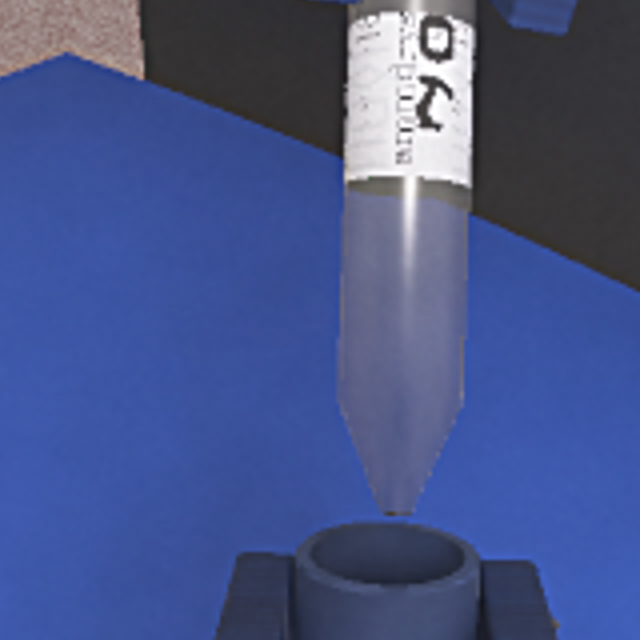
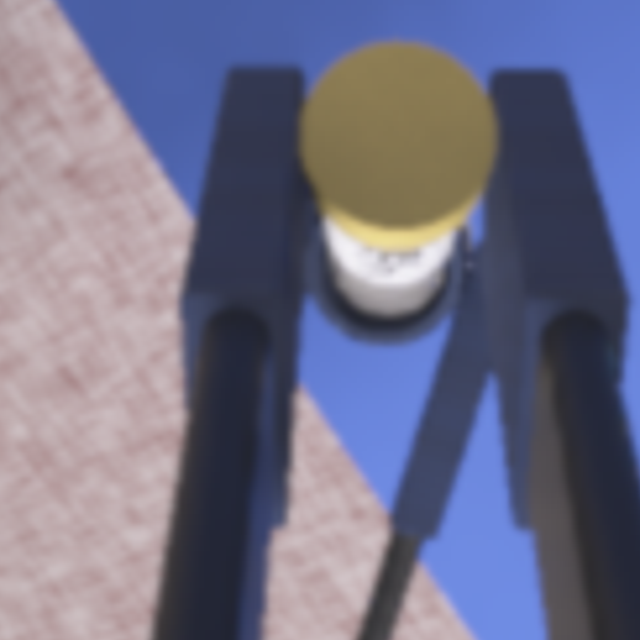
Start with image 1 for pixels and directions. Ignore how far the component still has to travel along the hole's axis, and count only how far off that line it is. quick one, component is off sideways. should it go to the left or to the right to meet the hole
to the left

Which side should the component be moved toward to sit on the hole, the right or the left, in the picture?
left

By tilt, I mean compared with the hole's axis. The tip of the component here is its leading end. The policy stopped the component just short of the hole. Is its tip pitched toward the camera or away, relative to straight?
Its tip is pitched toward the camera.

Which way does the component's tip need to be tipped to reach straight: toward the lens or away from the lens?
Away from the lens, by 15°.

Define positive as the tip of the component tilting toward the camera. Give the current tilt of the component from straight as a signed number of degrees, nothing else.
15
